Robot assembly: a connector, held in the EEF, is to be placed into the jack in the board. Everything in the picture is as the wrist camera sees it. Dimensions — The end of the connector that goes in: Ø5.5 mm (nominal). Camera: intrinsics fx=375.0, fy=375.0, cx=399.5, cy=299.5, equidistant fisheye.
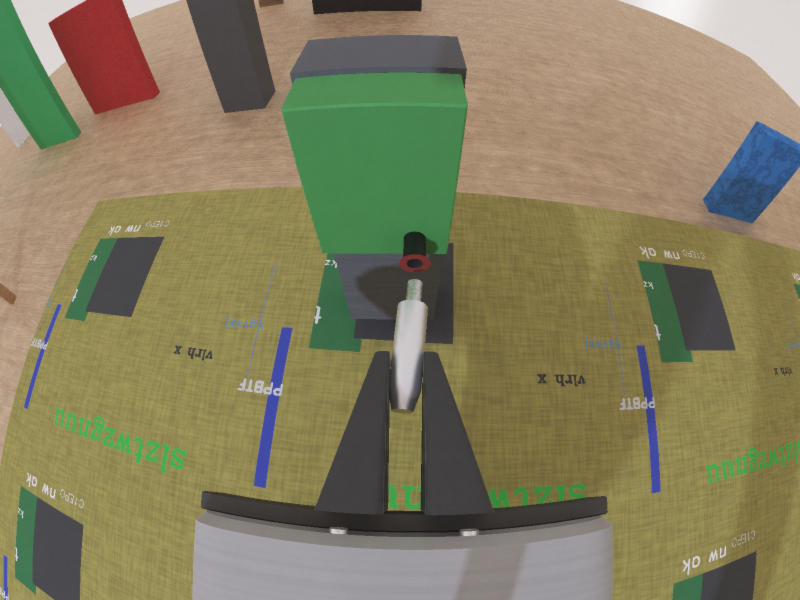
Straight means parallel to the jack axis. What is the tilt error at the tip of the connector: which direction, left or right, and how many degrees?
Right, 5°
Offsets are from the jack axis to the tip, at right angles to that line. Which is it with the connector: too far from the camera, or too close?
Too far from the camera, 2.9 mm.
